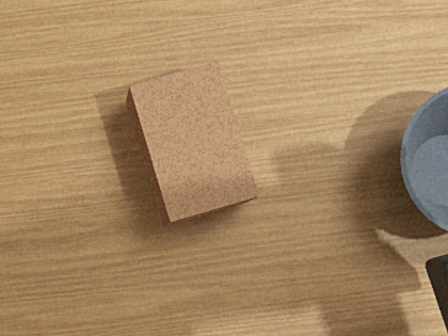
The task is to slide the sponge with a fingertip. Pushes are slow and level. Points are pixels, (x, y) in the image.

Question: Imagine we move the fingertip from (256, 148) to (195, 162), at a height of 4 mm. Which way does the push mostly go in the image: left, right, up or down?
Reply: left

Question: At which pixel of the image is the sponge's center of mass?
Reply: (189, 146)

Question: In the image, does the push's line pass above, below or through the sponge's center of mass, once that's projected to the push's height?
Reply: Below it

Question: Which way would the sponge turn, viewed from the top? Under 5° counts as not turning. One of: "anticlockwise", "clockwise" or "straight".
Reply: clockwise
